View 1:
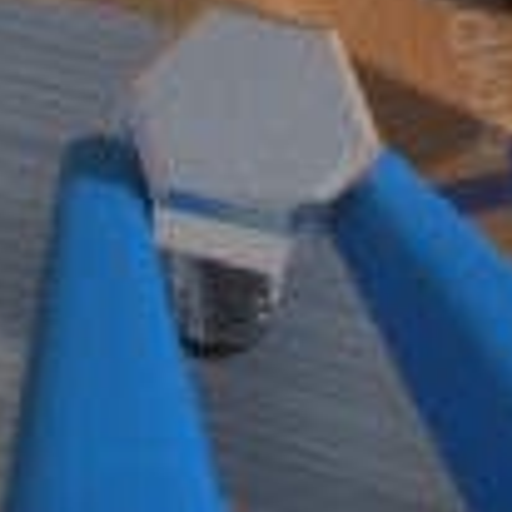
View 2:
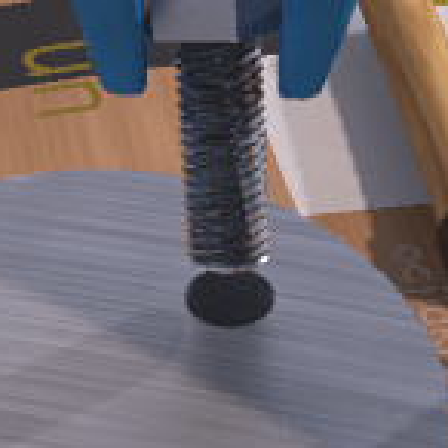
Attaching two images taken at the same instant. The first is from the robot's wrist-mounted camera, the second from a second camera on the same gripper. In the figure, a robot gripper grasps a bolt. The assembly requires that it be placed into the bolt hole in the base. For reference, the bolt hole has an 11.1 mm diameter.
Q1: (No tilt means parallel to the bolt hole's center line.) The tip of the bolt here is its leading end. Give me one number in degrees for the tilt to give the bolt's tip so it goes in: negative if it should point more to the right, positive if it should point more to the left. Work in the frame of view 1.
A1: +2°

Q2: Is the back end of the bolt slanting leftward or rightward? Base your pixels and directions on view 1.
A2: It slants leftward.

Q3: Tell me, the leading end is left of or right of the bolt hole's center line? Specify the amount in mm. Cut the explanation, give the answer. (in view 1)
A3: 0.0 mm

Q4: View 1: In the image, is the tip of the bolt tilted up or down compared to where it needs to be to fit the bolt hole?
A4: down
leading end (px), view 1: (218, 289)
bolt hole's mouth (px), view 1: (211, 295)
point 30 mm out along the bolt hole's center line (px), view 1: (253, 281)
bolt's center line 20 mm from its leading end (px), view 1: (232, 205)
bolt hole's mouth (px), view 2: (229, 296)
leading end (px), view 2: (229, 257)
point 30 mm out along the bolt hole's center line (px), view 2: (228, 97)
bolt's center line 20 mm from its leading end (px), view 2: (220, 101)
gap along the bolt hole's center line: 6.3 mm
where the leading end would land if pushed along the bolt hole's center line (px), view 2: (229, 294)
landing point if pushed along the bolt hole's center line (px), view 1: (211, 291)
